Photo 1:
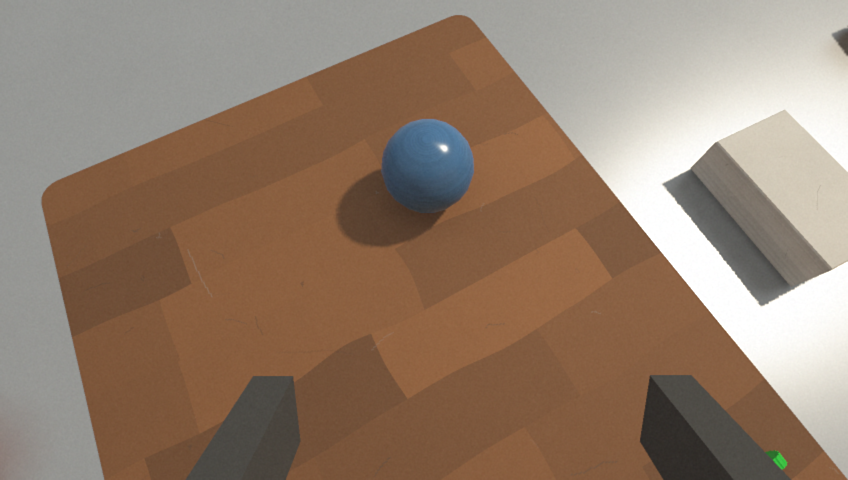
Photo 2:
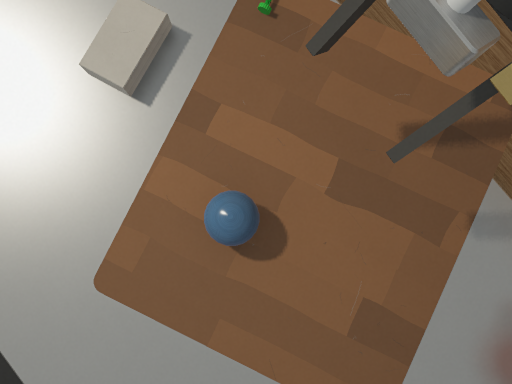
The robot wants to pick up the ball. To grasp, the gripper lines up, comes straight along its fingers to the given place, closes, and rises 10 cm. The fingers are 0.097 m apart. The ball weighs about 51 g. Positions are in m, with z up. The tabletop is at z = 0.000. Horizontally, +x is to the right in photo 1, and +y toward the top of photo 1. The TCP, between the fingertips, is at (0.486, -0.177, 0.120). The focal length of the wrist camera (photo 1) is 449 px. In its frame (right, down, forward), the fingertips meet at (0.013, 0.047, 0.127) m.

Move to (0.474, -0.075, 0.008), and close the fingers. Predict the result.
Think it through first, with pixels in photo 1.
Open fingertips: (349, 236) and (510, 234)
Their height above the table: 0.008 m
Way in: clear.
Between the pads: nothing. They close 0.004 m to the side of it.
Answer: The fingers miss it, and close on air.

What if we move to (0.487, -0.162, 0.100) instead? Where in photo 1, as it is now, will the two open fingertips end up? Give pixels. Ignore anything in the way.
(323, 362) and (611, 361)
